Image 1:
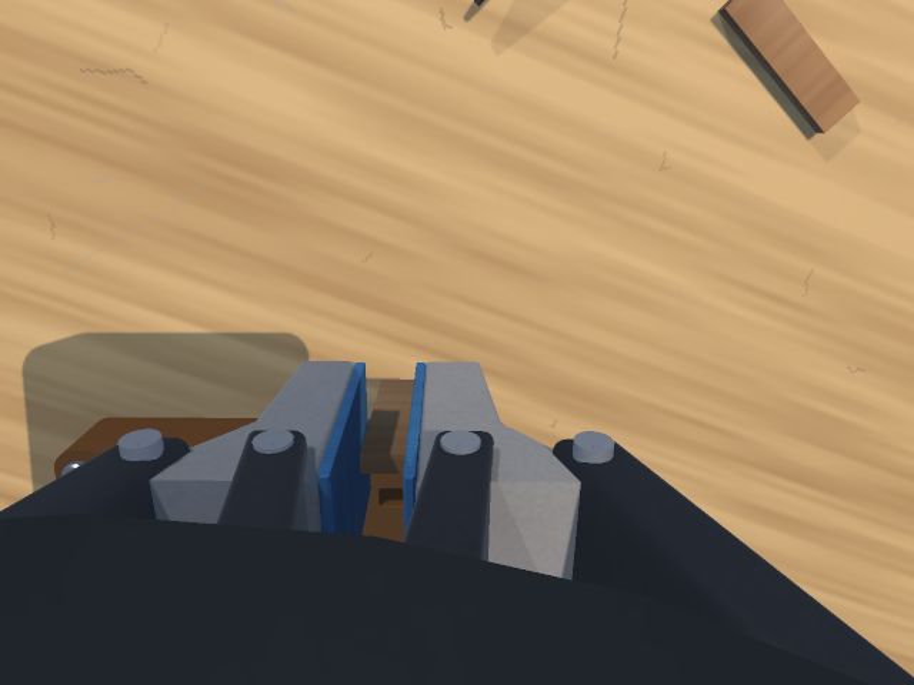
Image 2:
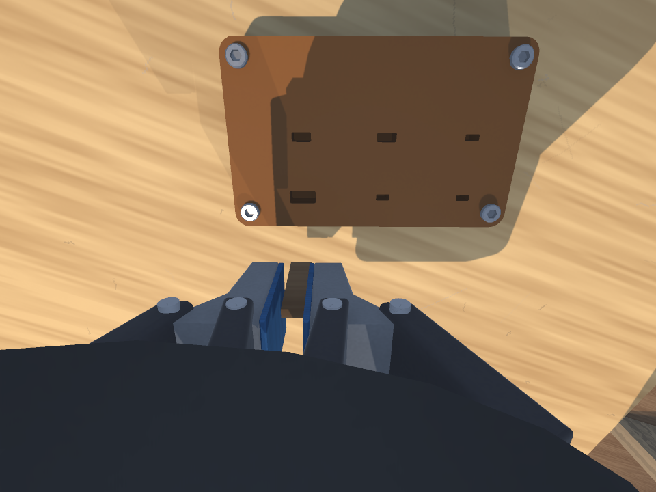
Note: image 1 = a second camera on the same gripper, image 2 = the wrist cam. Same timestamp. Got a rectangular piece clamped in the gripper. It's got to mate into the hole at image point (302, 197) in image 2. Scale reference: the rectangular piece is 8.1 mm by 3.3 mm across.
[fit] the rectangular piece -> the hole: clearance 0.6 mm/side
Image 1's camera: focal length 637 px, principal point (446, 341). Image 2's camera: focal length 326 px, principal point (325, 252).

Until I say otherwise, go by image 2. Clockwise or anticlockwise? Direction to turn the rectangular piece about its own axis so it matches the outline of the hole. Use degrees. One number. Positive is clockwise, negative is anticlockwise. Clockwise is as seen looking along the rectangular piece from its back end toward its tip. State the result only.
0.0
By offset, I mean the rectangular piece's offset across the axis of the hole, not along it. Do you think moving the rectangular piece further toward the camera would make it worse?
No
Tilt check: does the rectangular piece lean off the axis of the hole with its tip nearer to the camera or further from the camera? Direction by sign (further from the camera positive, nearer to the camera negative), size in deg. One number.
-2.0
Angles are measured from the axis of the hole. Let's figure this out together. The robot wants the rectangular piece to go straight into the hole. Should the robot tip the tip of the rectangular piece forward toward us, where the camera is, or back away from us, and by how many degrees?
Back away from us, 2.0 degrees.
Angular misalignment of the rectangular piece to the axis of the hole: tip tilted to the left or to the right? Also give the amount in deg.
0.6 degrees left
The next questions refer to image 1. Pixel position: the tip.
(401, 387)
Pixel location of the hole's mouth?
(400, 497)
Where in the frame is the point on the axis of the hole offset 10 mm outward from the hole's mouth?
(397, 526)
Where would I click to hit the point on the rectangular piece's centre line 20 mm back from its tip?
(393, 431)
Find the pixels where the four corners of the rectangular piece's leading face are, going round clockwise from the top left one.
(381, 379), (422, 379), (422, 395), (381, 394)
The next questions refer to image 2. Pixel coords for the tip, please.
(301, 266)
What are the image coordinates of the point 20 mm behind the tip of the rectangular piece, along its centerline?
(297, 294)
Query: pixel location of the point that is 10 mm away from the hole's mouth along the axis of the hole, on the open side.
(300, 203)
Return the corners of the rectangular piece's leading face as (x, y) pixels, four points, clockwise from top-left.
(290, 262), (312, 262), (312, 270), (291, 270)
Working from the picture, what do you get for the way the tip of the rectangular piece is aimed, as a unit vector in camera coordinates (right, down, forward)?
[0.00, -0.41, 0.91]
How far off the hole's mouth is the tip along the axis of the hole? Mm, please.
1 mm
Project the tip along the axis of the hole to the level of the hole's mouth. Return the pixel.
(301, 264)
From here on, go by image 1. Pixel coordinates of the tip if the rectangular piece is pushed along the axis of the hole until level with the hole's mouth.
(402, 384)
